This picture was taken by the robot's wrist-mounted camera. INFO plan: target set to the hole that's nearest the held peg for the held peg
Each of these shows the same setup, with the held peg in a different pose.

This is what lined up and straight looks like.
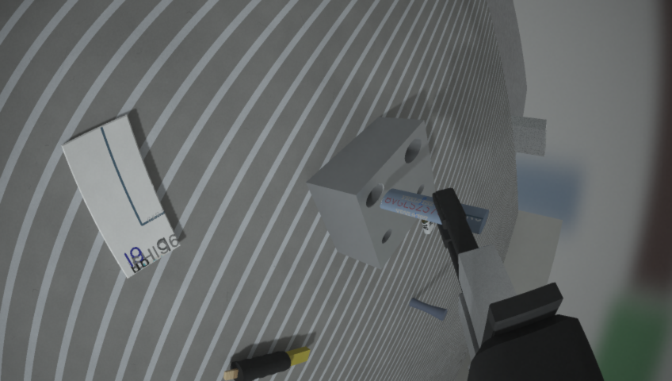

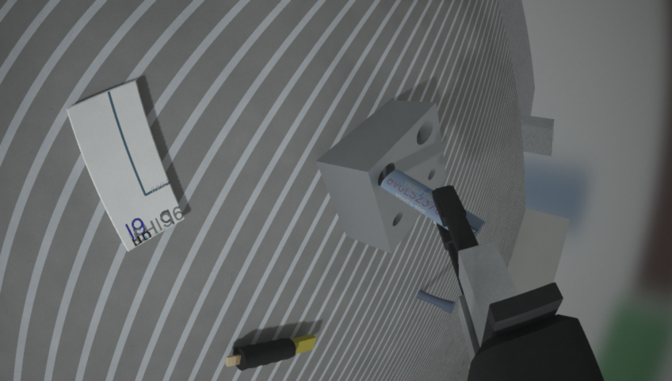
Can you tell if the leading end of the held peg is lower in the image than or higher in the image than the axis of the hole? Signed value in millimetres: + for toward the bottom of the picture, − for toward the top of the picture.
2.0
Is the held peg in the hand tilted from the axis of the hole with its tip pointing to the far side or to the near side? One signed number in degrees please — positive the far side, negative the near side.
-4.7
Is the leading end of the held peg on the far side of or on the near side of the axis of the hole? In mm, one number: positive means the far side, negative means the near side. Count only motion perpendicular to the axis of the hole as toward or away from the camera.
-2.2
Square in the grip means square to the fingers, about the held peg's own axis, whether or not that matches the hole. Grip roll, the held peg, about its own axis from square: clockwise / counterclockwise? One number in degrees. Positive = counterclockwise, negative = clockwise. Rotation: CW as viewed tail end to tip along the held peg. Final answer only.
-1.1
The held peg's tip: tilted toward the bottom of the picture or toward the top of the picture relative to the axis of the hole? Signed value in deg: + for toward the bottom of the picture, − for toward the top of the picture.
-16.7
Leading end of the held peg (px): (389, 178)
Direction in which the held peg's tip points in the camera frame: [-0.69, -0.48, 0.55]

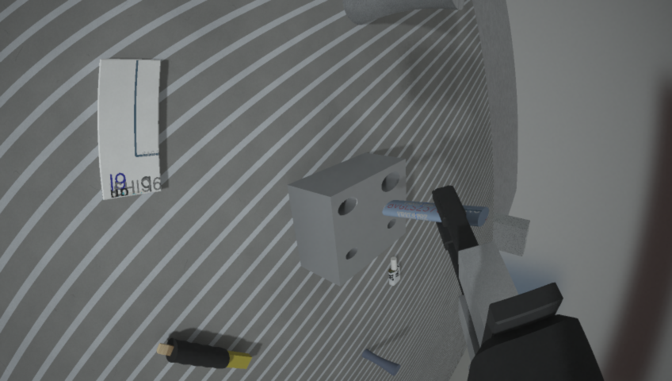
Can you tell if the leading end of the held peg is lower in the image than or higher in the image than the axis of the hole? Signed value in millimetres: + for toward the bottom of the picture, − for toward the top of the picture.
-6.5
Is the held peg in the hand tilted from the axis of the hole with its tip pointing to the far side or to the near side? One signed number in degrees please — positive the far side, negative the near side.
8.3
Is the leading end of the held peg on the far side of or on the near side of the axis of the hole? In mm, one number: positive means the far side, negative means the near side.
4.2
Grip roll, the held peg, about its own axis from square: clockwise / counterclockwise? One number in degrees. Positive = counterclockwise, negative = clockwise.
-18.0
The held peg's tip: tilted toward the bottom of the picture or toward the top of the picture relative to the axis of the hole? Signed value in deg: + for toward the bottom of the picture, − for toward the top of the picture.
6.8
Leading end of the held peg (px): (390, 207)
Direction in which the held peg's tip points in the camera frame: [-0.67, -0.04, 0.74]

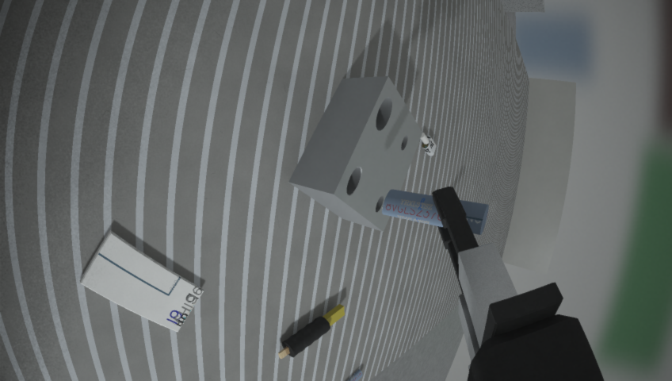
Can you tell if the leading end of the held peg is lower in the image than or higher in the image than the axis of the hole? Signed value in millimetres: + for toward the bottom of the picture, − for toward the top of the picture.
7.8
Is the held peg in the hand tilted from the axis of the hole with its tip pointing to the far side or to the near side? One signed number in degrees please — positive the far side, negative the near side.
1.3
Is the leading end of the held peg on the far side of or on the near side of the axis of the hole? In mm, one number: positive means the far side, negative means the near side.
7.0
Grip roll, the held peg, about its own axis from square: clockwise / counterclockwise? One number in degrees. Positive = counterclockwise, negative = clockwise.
23.3
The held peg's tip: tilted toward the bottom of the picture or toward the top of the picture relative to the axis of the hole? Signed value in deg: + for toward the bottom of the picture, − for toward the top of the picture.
2.9
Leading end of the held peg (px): (387, 201)
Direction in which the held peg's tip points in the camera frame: [-0.74, -0.13, 0.66]
